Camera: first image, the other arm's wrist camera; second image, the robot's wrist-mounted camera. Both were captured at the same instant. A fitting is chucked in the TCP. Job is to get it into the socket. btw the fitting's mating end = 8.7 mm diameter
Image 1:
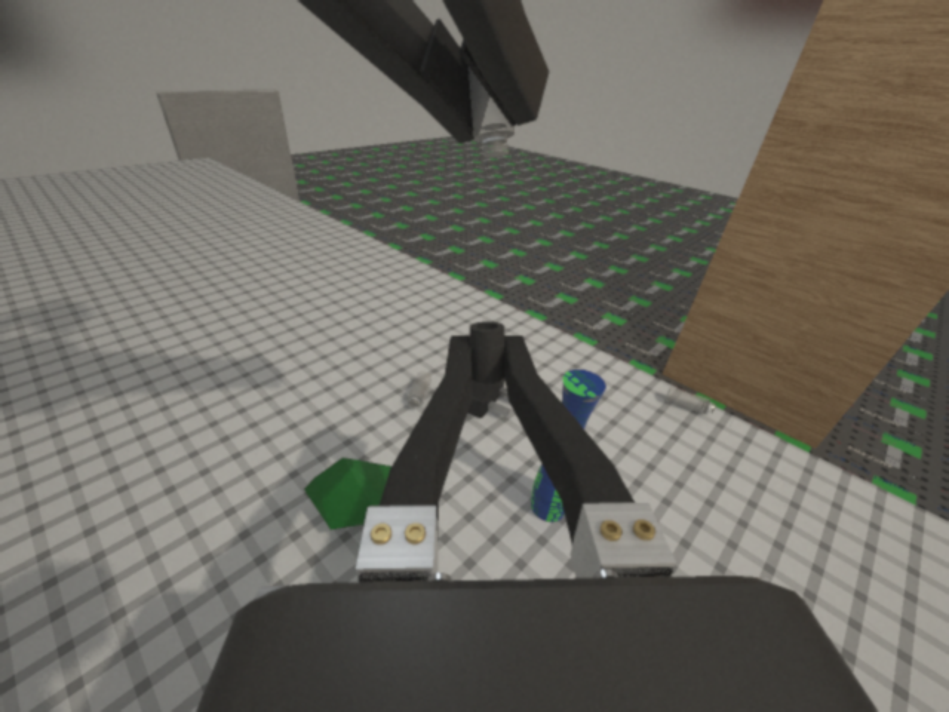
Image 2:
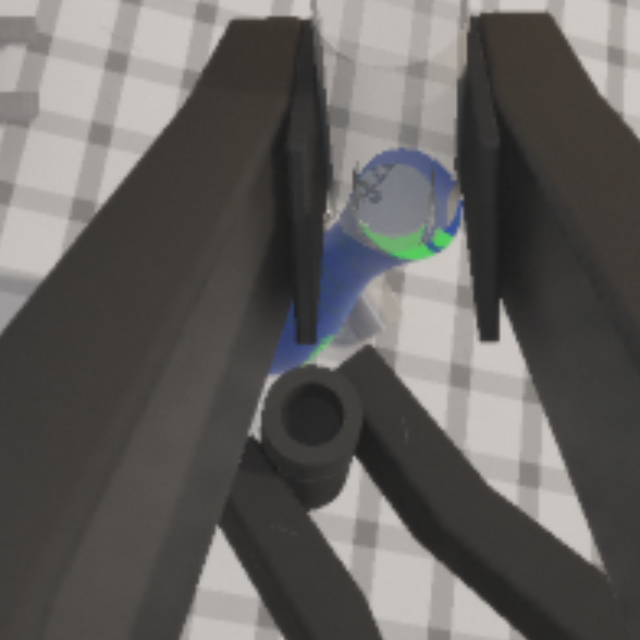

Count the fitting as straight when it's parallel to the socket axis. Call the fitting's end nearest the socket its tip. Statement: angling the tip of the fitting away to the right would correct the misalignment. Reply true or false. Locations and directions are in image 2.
false
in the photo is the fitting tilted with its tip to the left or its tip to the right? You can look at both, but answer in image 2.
right
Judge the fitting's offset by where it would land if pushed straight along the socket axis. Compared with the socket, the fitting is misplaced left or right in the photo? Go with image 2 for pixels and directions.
Right
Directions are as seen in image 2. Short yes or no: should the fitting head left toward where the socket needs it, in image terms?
Yes
